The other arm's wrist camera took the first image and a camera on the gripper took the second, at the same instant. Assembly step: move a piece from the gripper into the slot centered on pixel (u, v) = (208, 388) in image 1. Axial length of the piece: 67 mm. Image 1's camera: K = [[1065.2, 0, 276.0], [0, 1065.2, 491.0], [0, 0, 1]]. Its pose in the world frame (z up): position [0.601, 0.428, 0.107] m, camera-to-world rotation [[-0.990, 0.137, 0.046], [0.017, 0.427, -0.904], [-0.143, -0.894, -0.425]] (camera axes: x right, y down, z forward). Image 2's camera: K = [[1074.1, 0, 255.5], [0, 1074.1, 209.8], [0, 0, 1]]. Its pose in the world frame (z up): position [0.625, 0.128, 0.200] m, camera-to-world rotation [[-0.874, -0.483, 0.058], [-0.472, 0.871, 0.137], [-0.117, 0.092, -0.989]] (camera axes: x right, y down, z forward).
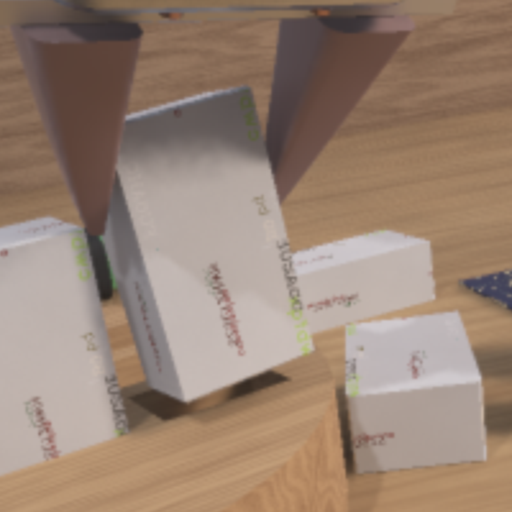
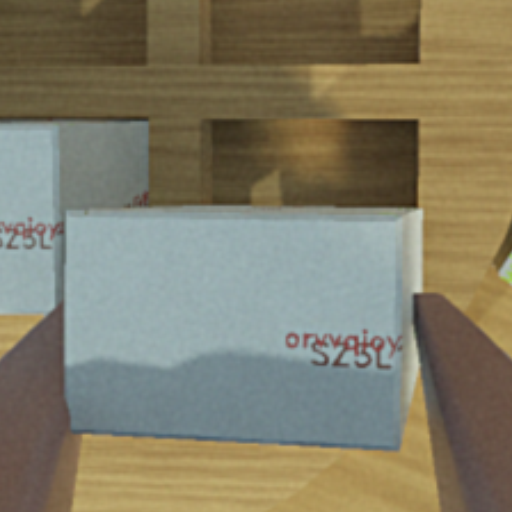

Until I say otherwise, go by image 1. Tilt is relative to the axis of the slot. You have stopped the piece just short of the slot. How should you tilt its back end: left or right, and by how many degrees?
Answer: Right, 5°
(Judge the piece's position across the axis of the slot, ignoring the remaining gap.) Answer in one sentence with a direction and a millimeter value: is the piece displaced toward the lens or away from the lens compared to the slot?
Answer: It is displaced 13.0 mm toward the lens.
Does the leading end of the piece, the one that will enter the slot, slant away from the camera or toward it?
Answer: toward
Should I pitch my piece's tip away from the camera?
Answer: Yes.
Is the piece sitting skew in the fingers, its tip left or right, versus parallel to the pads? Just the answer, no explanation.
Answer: right
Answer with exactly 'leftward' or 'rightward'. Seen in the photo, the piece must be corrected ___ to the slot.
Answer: leftward
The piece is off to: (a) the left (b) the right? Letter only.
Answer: b
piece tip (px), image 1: (230, 370)
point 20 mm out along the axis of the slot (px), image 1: (196, 319)
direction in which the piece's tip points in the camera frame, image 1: [0.24, 0.89, 0.39]
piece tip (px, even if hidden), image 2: (309, 281)
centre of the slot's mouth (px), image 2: (307, 192)
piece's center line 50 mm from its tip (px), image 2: (255, 311)
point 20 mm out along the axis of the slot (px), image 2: (299, 202)
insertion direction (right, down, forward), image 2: [0.12, -0.09, 0.99]
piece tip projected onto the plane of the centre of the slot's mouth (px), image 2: (312, 273)
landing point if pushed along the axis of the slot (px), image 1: (235, 400)
